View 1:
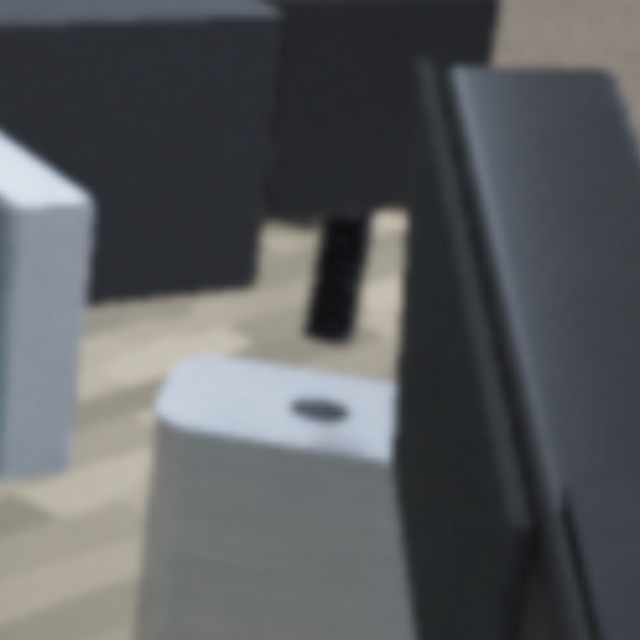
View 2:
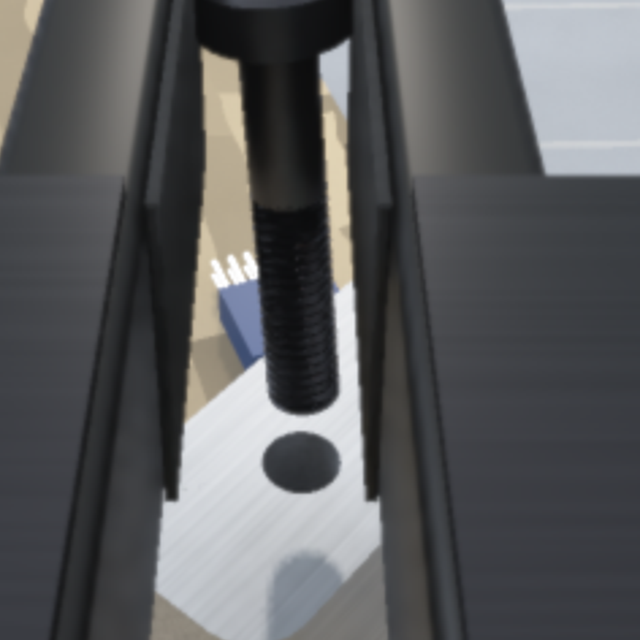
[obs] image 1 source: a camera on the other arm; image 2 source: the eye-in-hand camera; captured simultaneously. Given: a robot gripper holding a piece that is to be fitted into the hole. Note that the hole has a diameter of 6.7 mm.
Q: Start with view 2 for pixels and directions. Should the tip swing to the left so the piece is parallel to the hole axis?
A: Yes
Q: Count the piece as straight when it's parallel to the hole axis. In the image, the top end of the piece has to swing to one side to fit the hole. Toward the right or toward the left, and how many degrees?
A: Toward the right, 4°
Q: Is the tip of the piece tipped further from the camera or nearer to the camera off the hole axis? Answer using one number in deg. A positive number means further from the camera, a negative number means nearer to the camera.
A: -5
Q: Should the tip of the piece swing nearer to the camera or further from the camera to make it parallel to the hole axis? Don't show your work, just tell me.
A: Further
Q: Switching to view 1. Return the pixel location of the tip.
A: [328, 337]
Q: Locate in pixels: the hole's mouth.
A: [319, 410]
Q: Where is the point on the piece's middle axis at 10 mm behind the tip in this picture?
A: [343, 245]
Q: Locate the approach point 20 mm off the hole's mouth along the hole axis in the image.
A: [342, 232]
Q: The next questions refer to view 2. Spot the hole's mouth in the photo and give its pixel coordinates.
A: [301, 461]
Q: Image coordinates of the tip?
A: [304, 392]
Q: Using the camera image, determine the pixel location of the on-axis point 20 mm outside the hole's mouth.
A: [302, 282]
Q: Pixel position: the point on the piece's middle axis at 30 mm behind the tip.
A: [278, 63]
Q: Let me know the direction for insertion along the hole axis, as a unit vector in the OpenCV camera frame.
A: [0.00, 0.84, 0.54]
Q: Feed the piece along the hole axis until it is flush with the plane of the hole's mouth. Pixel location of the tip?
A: [303, 464]
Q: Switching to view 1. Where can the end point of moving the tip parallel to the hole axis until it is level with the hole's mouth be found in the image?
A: [318, 411]
